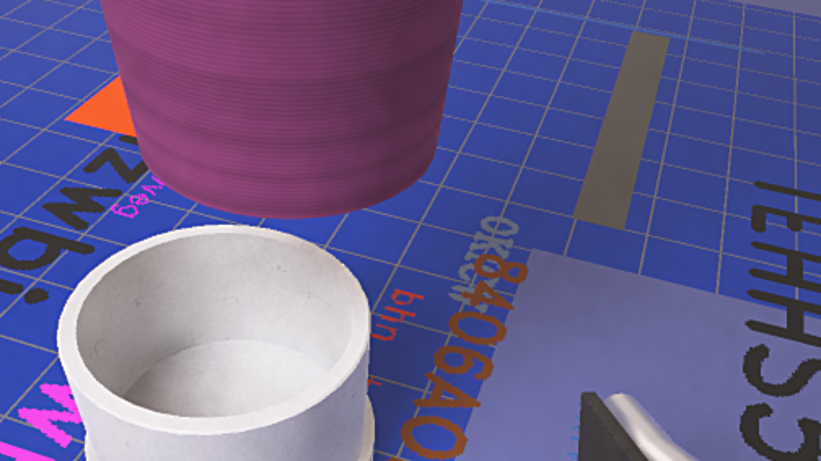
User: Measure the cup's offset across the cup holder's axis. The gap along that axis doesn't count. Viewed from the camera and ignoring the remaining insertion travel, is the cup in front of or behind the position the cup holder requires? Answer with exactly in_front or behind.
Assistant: behind

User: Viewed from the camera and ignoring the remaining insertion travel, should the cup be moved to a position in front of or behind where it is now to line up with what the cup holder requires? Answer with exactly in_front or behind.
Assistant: in_front

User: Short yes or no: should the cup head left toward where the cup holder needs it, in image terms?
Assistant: Yes

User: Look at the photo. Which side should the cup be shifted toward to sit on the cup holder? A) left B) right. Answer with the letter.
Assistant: A

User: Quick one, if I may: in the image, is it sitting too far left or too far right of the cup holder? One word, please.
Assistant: right
